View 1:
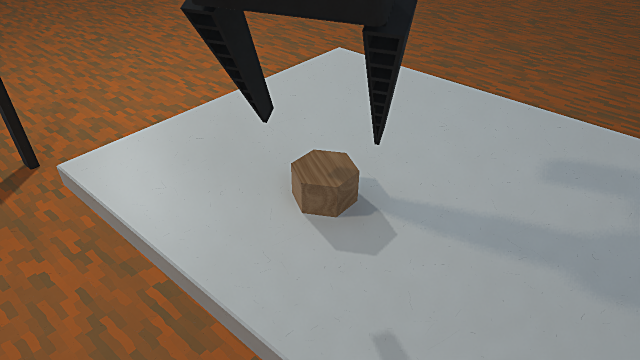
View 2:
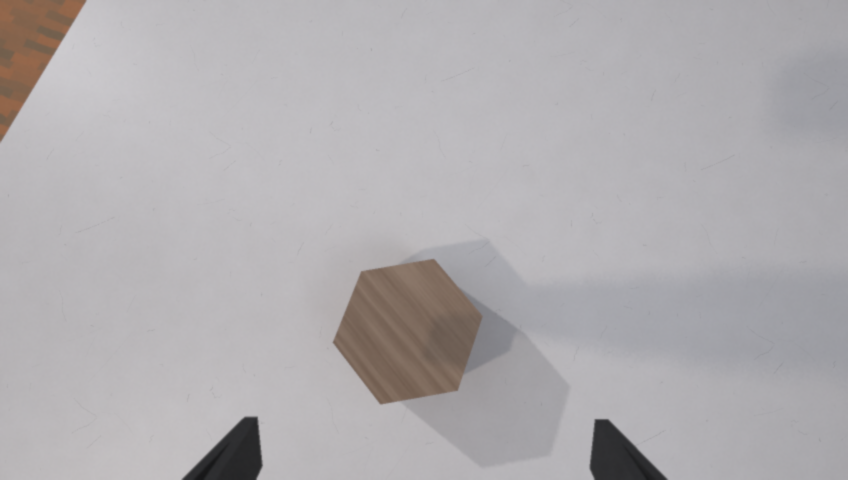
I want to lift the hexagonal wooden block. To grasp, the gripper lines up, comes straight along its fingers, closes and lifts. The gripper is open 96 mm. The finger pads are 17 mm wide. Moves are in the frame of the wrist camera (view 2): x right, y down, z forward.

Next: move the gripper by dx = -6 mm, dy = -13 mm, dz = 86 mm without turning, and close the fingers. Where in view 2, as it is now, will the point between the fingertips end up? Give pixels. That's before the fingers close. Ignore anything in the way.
(412, 333)

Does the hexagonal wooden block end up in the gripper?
Yes.

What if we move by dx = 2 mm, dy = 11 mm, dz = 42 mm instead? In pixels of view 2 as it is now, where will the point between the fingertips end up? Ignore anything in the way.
(431, 419)

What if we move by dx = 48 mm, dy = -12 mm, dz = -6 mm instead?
(601, 408)

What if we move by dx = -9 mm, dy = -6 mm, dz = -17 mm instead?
(391, 451)

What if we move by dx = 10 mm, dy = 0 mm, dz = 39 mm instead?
(452, 394)

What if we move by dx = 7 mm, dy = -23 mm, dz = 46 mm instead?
(442, 329)

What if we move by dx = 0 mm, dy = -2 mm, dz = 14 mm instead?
(425, 417)

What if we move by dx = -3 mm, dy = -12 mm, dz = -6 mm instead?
(416, 410)

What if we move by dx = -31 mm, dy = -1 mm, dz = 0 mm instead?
(319, 438)
